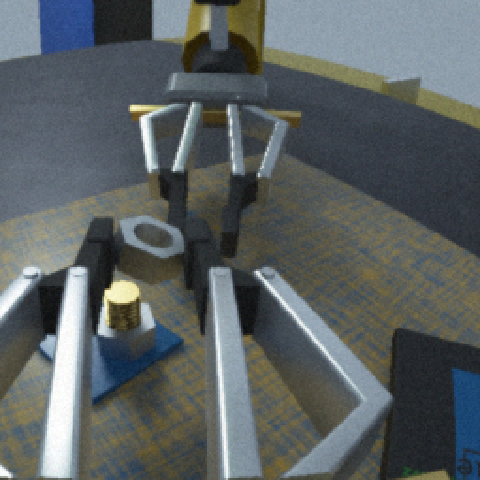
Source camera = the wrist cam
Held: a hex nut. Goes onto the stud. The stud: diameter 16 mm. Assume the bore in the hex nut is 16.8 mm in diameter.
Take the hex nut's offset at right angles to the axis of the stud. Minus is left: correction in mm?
-9.2 mm
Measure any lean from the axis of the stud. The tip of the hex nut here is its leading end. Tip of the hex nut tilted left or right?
Left
